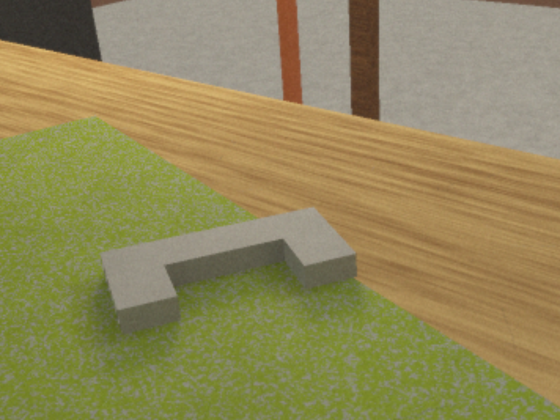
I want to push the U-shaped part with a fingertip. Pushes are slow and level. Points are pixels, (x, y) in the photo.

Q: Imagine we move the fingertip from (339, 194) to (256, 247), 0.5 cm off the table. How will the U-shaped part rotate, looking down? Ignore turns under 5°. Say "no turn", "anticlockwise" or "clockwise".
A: clockwise
